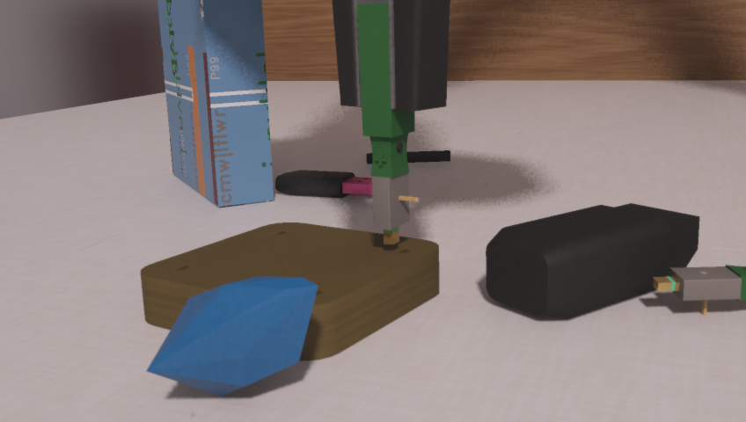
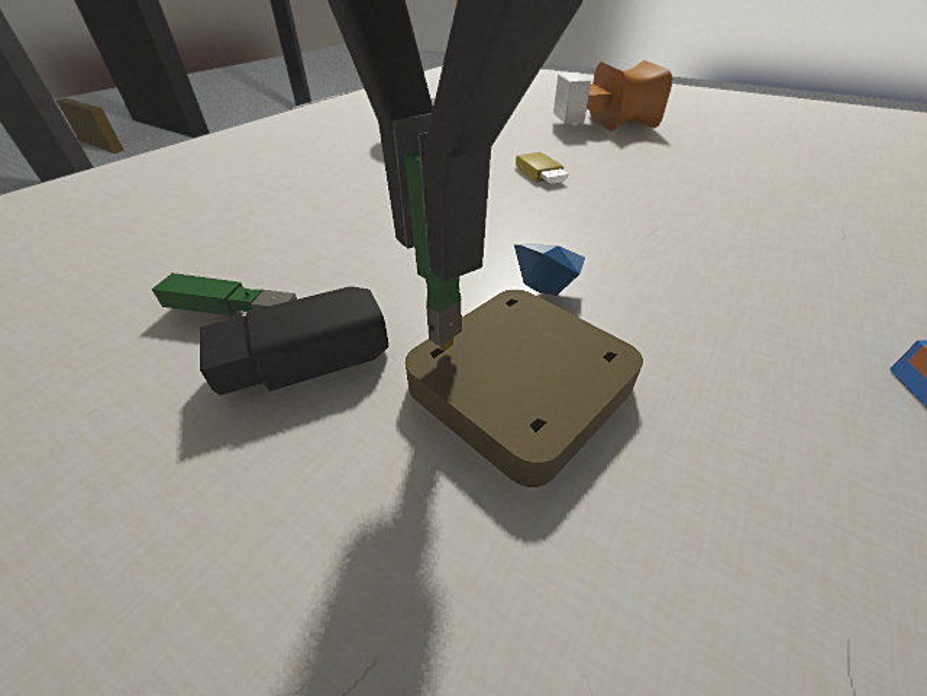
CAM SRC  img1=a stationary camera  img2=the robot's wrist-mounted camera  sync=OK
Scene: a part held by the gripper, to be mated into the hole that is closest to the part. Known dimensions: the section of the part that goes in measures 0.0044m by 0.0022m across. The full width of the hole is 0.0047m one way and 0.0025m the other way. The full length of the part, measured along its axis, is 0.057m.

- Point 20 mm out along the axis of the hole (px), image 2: [433, 301]
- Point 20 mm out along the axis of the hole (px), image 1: [402, 171]
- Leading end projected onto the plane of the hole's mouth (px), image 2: [446, 352]
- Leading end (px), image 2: [446, 346]
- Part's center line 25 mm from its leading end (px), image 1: [389, 142]
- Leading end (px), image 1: [392, 242]
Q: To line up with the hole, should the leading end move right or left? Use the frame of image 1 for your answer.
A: Right
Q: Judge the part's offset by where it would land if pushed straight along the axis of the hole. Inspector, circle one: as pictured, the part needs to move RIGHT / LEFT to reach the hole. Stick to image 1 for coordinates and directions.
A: Right
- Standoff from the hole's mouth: 2.4 mm
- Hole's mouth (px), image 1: [404, 250]
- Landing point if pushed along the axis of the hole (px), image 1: [392, 251]
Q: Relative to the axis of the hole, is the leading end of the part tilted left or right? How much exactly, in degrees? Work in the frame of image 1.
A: 0°
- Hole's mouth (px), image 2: [436, 352]
